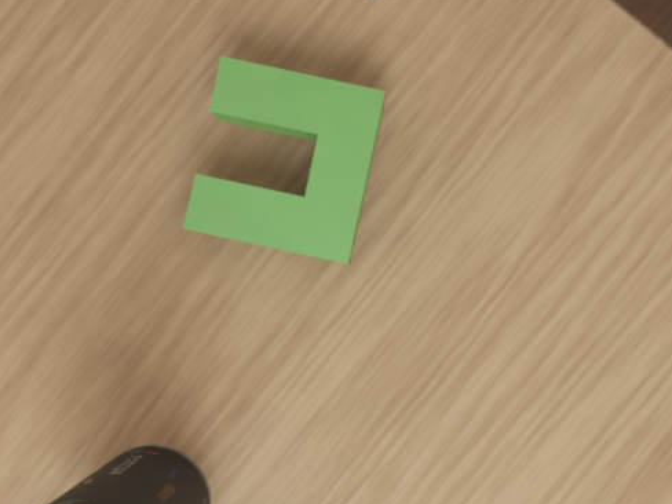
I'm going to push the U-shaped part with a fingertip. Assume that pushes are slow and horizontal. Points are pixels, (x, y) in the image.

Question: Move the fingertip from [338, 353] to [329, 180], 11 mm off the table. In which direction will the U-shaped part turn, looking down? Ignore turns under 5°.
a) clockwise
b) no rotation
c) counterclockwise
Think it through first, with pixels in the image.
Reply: In the image, it goes mostly up.
The center of mass is at [296, 165].
The push's line passes right of the center of mass.
Pushing up, right of the center of mass, turns it counterclockwise.
Answer: c
